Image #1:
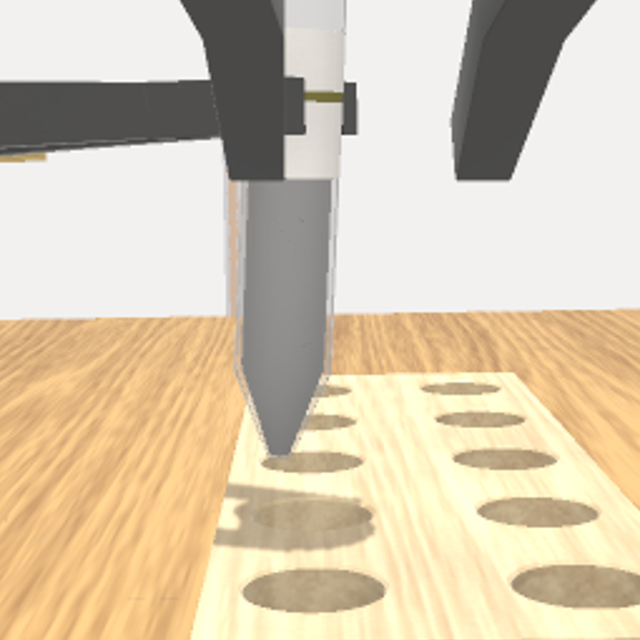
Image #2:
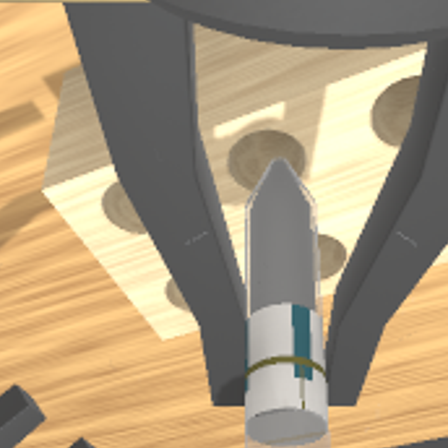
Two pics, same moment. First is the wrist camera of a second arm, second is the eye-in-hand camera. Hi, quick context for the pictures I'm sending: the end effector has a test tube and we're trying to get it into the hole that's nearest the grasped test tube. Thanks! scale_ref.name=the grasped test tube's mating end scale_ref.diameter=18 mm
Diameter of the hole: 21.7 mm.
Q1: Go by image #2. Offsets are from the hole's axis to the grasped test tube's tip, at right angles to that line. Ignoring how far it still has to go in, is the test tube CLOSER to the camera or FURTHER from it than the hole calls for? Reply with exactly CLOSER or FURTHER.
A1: CLOSER

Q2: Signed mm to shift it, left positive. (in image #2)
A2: 3.3 mm

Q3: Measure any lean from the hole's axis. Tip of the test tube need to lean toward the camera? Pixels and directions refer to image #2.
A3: No
